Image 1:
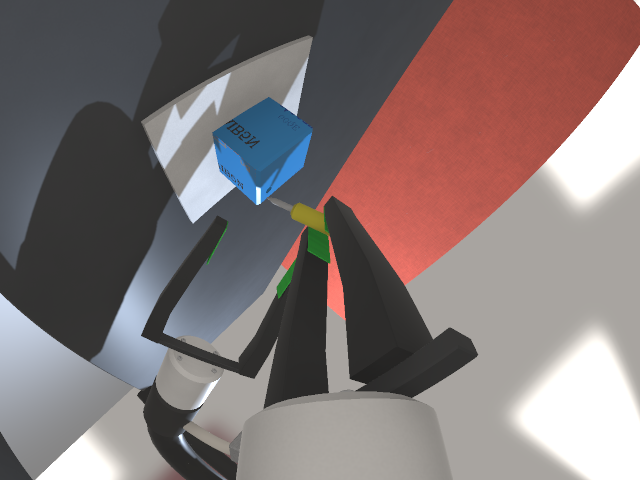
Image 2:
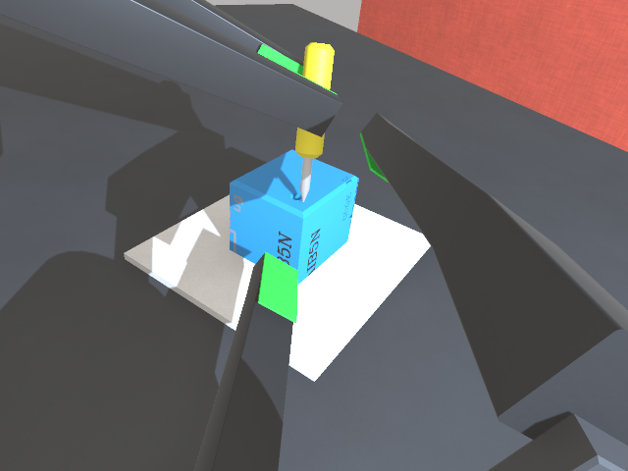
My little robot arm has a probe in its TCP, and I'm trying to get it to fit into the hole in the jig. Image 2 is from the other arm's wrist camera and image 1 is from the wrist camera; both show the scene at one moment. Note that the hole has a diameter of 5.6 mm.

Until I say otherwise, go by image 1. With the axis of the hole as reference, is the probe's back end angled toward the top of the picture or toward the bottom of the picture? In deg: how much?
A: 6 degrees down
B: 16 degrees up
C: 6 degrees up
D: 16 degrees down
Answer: B

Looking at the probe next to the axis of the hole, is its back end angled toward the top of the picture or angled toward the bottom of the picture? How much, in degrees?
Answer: up, 16 degrees

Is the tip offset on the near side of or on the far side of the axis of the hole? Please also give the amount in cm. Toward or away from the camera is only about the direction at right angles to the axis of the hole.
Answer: far side, 0.42 cm

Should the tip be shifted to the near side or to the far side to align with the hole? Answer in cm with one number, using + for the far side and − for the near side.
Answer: -0.42

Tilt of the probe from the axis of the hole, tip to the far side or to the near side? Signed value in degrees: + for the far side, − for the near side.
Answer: 3

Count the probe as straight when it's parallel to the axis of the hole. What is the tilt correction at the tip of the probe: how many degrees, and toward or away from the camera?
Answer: 3° toward the camera

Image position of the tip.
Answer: x=266, y=197

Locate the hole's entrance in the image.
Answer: x=268, y=189

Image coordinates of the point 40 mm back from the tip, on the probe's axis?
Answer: x=319, y=221

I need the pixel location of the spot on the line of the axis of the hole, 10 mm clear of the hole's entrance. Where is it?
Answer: x=279, y=199

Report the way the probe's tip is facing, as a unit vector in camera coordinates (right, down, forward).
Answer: [-0.90, -0.42, 0.13]

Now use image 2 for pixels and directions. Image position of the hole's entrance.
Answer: x=296, y=196

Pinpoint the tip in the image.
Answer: x=303, y=202

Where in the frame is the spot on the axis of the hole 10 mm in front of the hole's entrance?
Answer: x=298, y=177

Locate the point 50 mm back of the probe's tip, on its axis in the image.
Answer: x=315, y=85

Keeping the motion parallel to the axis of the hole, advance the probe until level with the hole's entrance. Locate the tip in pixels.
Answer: x=303, y=204

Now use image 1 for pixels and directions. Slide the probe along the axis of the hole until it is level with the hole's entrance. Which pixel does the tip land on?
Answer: x=265, y=196
